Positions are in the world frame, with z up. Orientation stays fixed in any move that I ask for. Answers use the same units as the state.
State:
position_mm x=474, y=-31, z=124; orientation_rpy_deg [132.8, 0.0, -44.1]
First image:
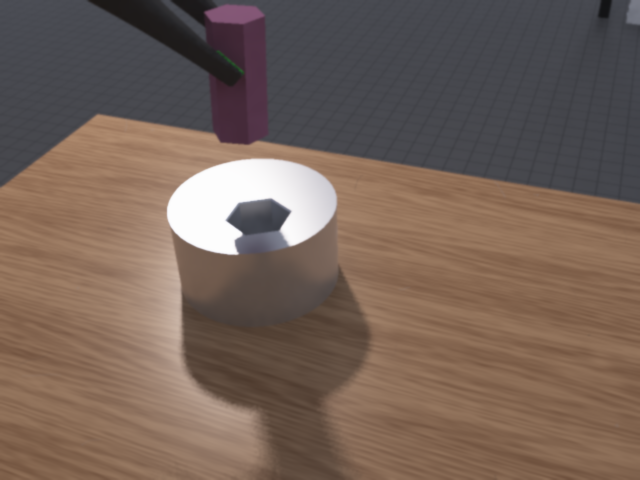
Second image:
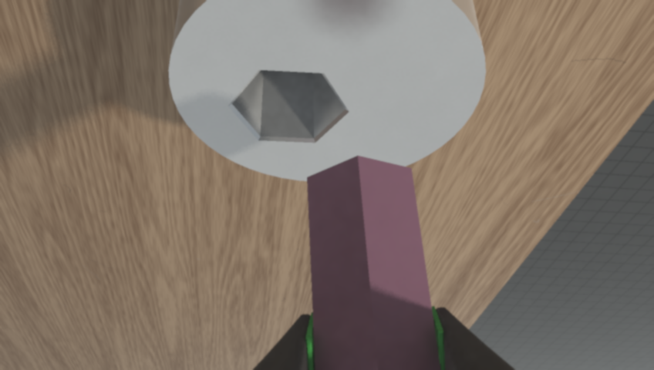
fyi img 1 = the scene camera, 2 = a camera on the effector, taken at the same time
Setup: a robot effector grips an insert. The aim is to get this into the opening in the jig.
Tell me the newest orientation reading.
[132.8, 0.0, -44.1]
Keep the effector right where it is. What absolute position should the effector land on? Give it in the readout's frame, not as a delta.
x=474, y=-31, z=124
